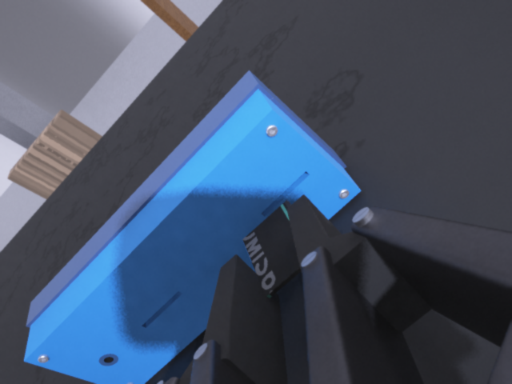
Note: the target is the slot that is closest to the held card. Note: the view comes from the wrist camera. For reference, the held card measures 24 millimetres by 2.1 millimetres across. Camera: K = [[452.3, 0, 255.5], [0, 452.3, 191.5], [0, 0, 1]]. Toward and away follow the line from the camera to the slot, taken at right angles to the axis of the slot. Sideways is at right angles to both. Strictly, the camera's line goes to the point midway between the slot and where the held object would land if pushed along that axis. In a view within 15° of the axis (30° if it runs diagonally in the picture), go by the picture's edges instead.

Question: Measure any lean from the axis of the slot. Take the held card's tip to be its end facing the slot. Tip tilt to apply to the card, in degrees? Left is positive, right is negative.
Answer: -2°
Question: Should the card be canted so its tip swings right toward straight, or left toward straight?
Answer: Right
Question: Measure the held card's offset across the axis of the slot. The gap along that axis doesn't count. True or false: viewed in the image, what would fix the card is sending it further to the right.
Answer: True
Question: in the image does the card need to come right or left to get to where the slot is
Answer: right
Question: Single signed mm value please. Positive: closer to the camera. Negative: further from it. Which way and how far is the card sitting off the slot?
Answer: -6.6
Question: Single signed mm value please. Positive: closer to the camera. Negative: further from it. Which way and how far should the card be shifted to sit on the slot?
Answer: 6.6
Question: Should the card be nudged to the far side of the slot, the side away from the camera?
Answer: No
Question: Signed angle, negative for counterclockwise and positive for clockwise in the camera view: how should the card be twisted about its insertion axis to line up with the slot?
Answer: -4°
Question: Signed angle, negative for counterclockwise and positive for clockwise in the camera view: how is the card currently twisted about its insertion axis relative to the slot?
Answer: 4°
